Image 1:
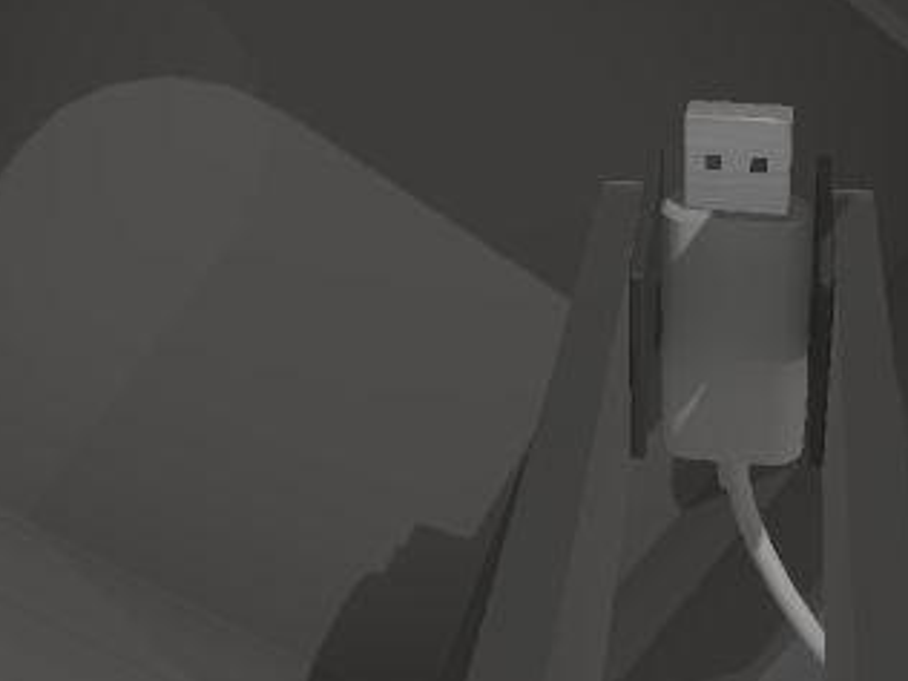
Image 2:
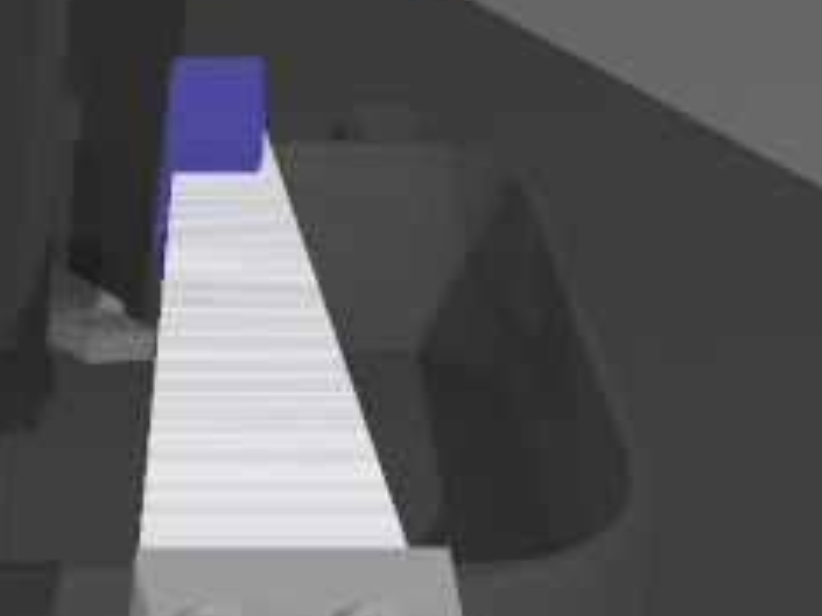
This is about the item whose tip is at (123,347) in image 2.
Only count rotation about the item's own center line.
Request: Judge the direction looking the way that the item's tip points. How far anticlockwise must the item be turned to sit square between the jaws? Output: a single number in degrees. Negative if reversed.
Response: -5

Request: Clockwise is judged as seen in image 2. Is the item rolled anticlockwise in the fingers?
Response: No
